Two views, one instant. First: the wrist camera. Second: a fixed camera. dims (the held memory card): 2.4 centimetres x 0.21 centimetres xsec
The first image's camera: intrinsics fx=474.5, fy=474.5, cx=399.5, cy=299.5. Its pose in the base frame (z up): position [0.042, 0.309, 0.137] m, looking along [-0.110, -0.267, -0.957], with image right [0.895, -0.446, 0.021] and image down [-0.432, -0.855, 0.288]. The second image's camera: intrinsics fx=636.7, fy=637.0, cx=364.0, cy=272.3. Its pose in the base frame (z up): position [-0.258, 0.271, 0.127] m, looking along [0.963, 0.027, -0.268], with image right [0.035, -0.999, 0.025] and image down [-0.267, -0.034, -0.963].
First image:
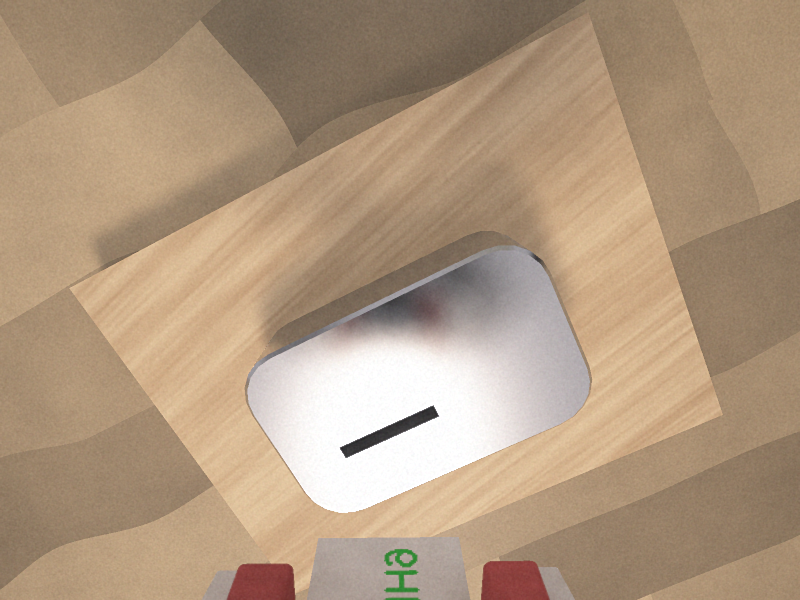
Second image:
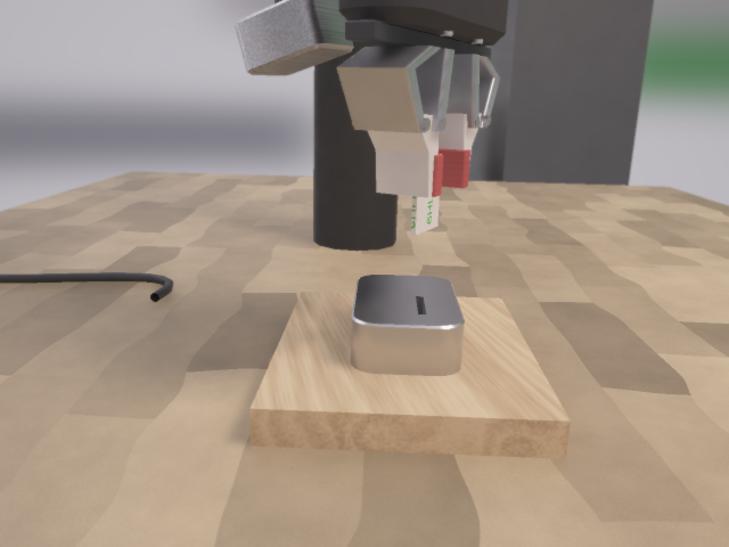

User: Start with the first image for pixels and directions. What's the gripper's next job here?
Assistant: Twist the held memory card 27 deg anticlockwise, as seen from its back end. Then slide it straight in.

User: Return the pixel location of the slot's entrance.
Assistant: (388, 432)

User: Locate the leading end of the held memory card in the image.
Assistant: (388, 541)

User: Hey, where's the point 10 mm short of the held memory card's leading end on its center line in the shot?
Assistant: (388, 592)

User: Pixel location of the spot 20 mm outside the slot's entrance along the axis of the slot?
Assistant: (388, 487)

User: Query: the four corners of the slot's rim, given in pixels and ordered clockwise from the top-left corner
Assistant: (338, 447), (433, 404), (439, 416), (345, 458)

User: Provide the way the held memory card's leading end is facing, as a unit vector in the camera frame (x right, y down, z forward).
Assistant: [-0.02, -0.29, 0.96]

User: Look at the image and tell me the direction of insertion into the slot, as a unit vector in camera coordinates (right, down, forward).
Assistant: [-0.02, -0.29, 0.96]

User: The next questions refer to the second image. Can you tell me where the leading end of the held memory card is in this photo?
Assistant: (424, 230)

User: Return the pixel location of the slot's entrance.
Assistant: (420, 305)

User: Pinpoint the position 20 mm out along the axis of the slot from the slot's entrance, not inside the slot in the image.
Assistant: (423, 261)

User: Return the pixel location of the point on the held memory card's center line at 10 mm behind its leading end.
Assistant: (425, 207)

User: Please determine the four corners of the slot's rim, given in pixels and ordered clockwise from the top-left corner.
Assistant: (415, 296), (423, 296), (426, 314), (418, 314)

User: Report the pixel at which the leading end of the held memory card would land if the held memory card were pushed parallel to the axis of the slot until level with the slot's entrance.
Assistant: (420, 305)

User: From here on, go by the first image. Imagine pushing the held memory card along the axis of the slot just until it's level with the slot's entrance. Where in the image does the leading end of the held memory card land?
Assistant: (389, 432)
